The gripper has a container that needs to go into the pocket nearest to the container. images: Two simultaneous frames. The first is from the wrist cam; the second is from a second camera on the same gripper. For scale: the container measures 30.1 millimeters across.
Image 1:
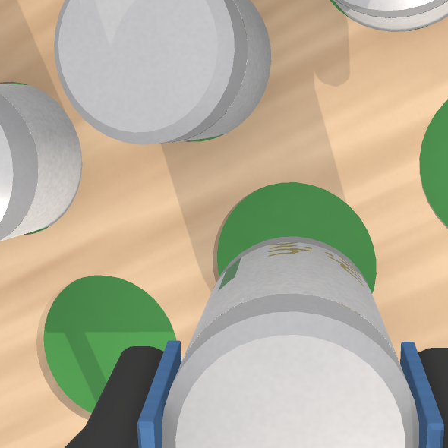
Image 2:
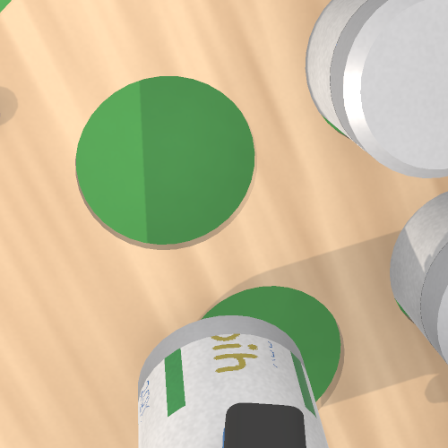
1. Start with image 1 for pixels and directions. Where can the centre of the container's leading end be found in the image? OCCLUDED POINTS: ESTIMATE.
(291, 314)
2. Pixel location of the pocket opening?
(292, 265)
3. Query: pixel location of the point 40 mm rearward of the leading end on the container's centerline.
(290, 420)
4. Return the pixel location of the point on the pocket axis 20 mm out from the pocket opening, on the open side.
(266, 294)
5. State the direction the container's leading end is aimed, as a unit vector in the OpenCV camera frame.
[0.01, -0.11, 0.99]
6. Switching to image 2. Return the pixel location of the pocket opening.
(264, 362)
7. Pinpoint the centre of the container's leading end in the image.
(221, 374)
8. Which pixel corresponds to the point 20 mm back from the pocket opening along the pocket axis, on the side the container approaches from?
(287, 426)
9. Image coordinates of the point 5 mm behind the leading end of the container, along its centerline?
(224, 394)
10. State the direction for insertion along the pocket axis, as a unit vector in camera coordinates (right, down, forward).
[-0.19, -0.23, 0.95]
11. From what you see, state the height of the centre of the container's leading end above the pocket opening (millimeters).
2.8 mm
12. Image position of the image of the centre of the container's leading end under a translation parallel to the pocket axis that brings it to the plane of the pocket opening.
(219, 366)
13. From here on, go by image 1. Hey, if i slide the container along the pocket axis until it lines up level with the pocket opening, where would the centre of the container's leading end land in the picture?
(294, 310)
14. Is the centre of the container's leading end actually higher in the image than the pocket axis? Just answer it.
No
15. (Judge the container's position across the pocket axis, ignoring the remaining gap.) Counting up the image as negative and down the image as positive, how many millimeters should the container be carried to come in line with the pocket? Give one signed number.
-8.6 mm
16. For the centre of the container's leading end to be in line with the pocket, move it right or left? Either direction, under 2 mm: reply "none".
none
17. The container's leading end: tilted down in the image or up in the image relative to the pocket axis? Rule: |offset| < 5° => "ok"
ok
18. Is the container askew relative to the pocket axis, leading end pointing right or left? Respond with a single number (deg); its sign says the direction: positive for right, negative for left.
-12
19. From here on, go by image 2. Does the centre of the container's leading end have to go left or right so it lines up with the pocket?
Right
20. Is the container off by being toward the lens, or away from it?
Toward the lens, 2.3 mm.
